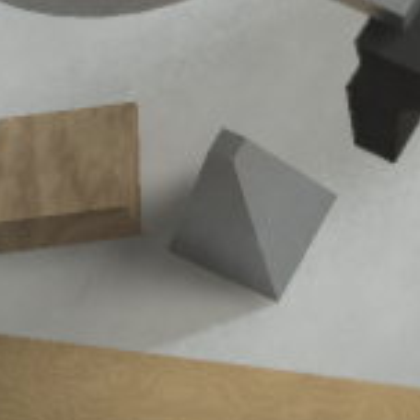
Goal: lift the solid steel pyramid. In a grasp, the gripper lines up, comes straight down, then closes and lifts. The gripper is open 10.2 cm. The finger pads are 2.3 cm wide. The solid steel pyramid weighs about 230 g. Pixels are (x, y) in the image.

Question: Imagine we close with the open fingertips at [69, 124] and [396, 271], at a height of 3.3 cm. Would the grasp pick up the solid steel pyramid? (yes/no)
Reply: yes
